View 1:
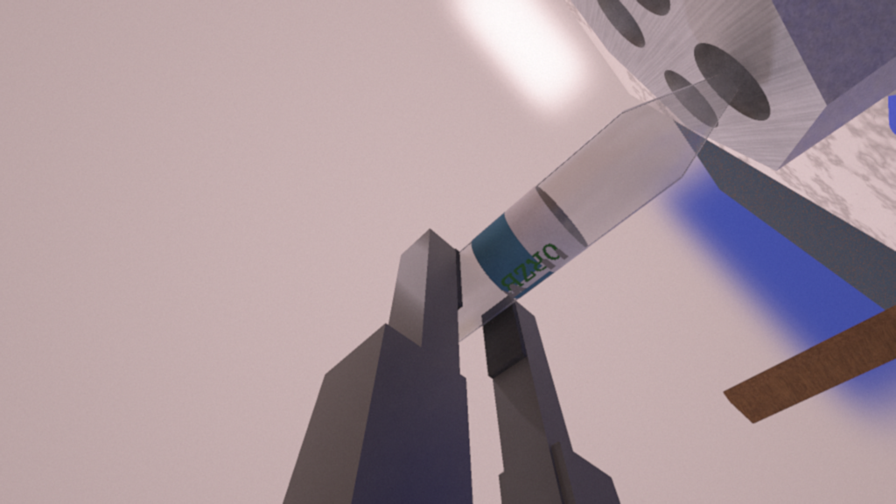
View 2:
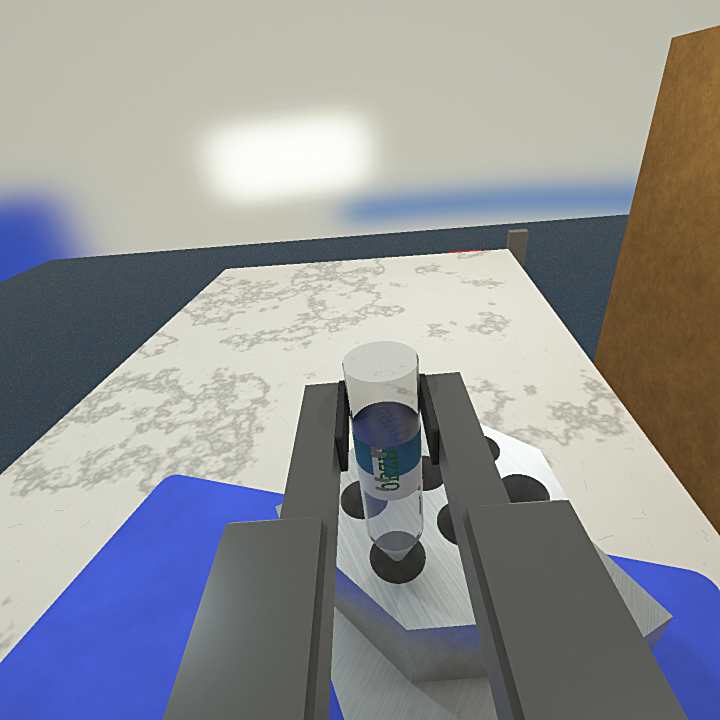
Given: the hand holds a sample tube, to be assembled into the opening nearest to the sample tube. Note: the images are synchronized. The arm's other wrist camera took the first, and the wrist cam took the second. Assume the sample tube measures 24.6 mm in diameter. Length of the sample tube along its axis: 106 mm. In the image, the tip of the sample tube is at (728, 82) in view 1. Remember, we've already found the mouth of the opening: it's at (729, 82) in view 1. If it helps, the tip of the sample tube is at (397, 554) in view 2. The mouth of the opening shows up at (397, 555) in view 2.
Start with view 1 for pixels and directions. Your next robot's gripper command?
It's lined up and straight, so guide it straight in.
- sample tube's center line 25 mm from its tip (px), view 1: (642, 151)
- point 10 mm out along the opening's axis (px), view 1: (693, 111)
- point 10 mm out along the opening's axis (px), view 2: (396, 542)
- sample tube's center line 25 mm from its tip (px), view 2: (394, 520)
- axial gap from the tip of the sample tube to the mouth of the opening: 0.2 mm
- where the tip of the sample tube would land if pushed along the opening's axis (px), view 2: (397, 554)
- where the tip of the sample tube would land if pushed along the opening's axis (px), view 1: (728, 82)
